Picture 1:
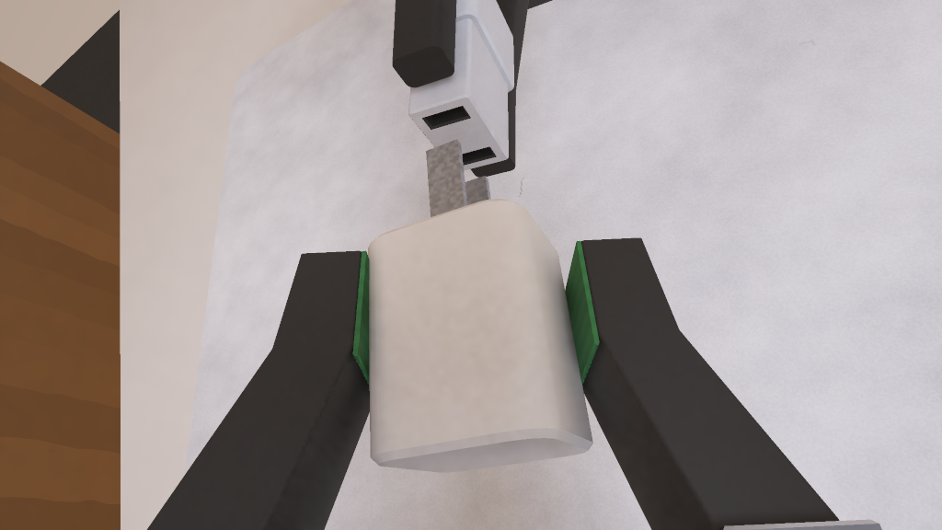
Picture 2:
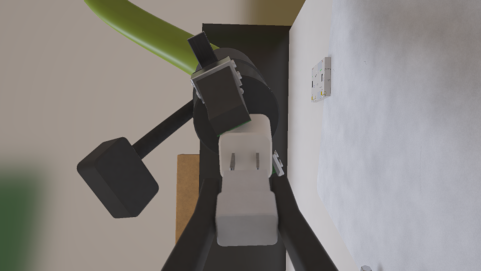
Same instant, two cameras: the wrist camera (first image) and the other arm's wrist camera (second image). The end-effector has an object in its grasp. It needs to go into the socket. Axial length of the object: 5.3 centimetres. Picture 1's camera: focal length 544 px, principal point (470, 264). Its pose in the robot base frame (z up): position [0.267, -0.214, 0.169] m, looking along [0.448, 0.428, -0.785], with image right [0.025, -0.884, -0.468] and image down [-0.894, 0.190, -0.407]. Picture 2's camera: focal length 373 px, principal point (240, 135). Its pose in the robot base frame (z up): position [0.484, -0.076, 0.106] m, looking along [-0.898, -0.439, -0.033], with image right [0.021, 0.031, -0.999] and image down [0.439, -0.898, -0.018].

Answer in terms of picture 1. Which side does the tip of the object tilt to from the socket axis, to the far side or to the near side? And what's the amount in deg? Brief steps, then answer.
If it were straight, the object would be seen about 54° from end-on
It's seen about 53° from end-on
Its rear end leans 54 - 53 = 1° to the near side, so its tip points to the far side
Answer: 1° to the far side
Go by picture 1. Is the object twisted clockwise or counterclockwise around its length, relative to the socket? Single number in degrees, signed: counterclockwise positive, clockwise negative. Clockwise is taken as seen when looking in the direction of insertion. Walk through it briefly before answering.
Across its tip, its midline runs from (443, 169) to (473, 158)
Matched to the socket, that would run from (443, 169) to (473, 158)
So it's rolled about 0°
Answer: 0
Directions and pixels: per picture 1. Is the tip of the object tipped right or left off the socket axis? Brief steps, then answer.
Tip at (458, 164)
50 mm back along its center line: (486, 436)
If it were straight, that would be at (449, 438)
The difference has a component of 36.6 px right
At about 6.69 px/mm, that's 36.6 / 6.69 = 5.5 mm
Its rear end leans asin(5.5 / 50) = 6° that way, so its tip points left
Answer: left
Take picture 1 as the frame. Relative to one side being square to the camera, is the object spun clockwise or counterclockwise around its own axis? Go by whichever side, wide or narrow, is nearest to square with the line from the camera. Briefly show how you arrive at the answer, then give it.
Across its tip, its midline runs from (443, 169) to (473, 158)
Square to the camera, that would run from (441, 166) to (475, 162)
So it's rolled about 22° counterclockwise
Answer: counterclockwise
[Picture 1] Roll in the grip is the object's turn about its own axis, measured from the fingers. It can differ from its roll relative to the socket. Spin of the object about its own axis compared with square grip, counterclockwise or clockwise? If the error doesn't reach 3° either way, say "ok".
counterclockwise
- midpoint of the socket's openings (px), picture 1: (461, 138)
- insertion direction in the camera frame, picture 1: [0.02, -0.90, 0.43]
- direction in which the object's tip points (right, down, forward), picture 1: [-0.09, -0.89, 0.44]
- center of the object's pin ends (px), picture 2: (244, 173)
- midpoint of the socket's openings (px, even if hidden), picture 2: (245, 181)
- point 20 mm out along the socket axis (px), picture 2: (244, 159)
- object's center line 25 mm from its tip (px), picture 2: (245, 153)
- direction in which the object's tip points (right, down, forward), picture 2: [-0.04, 0.35, -0.94]
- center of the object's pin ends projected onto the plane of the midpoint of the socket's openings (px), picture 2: (244, 180)
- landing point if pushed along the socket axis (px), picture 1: (459, 137)
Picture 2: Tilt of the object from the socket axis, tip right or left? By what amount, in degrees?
2° left
